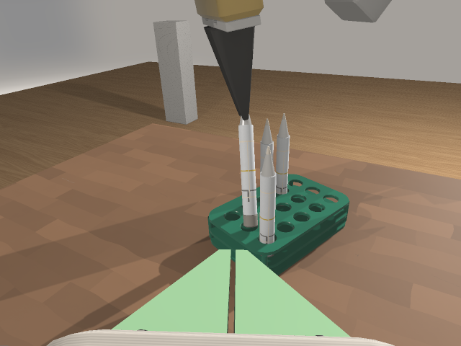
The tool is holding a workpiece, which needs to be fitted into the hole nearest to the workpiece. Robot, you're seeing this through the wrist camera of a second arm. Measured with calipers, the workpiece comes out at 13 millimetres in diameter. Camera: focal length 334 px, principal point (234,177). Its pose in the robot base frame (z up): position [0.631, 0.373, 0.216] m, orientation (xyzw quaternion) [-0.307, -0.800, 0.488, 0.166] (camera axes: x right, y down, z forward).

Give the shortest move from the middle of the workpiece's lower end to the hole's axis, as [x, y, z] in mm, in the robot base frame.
[-3.2, -6.1, 0.0]
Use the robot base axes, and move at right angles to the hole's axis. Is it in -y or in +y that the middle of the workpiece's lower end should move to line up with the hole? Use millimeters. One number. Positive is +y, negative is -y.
-6
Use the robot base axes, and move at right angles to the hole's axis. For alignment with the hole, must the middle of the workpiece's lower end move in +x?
no
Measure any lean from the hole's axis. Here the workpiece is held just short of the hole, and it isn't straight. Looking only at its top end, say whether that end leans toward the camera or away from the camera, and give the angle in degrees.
Away from the camera, 23°
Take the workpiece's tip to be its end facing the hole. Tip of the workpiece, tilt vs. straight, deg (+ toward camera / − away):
23°
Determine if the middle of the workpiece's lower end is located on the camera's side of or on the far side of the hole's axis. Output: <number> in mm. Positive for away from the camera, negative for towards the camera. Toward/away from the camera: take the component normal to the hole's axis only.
-7
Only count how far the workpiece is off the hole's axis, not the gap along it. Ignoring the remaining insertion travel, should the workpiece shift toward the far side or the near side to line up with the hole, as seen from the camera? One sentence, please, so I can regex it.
It should shift toward the far side.
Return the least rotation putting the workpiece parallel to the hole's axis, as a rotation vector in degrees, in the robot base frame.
[-18, 14, 0]
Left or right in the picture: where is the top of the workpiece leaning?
Left
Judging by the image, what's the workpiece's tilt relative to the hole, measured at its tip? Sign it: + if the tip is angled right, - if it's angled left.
2°
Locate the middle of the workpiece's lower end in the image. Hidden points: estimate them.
(250,226)
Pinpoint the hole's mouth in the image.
(248,226)
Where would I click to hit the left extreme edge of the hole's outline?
(240,226)
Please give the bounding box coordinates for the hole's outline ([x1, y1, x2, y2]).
[240, 221, 257, 231]
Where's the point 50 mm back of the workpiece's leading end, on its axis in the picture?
(247,170)
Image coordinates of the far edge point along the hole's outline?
(248,221)
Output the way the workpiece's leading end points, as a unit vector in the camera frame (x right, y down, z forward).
[0.05, 1.00, 0.08]
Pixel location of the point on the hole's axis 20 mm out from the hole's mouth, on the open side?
(248,207)
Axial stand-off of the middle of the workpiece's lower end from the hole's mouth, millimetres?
5 mm
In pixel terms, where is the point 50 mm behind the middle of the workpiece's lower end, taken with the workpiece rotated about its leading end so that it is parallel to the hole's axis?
(250,177)
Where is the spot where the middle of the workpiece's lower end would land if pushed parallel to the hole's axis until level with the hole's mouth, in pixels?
(250,230)
